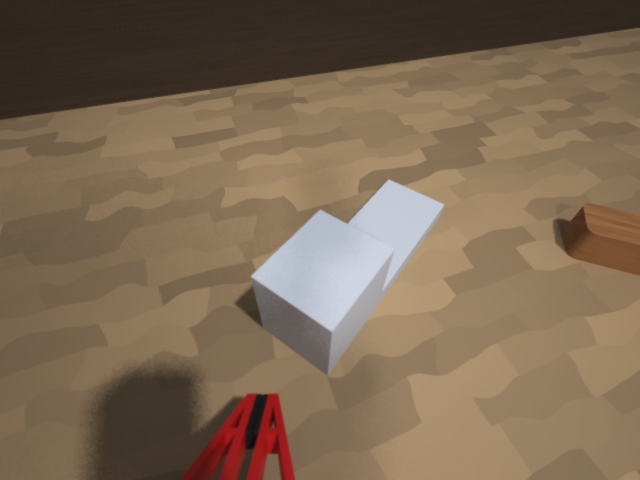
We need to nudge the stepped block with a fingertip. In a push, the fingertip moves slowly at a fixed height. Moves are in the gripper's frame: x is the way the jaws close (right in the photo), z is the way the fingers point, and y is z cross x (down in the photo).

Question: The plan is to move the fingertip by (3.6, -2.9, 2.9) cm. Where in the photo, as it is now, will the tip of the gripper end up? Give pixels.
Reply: (351, 304)

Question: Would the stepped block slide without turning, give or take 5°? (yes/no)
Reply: no
